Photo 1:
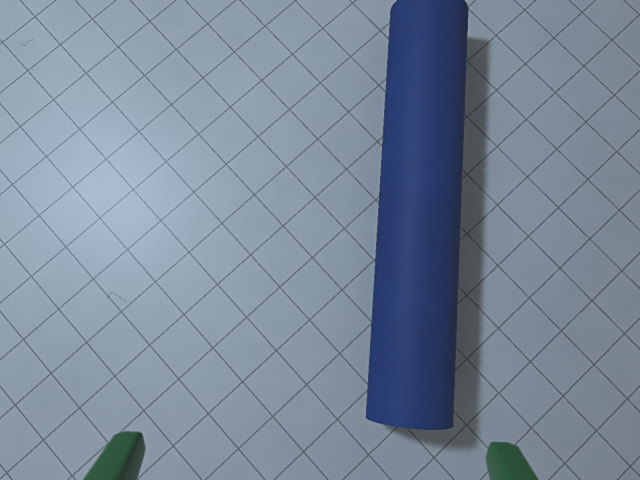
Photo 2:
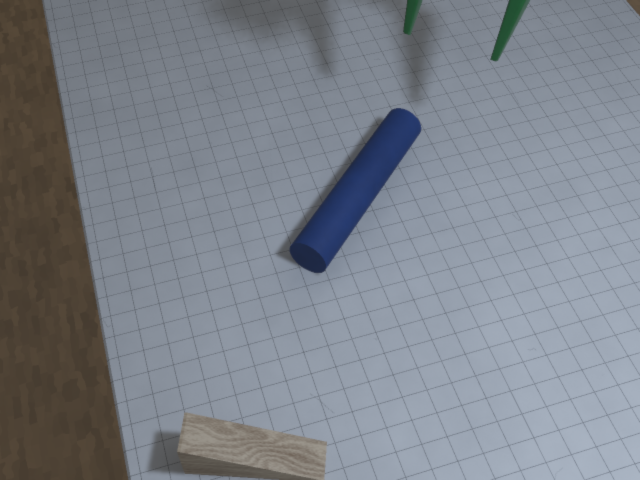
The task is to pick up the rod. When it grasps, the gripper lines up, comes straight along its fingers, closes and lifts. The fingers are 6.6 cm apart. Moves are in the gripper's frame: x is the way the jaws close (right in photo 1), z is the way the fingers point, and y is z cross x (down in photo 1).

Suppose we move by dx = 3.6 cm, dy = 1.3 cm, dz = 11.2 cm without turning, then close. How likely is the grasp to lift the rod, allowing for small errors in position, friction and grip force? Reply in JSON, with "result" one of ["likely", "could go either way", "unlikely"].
{"result": "could go either way"}
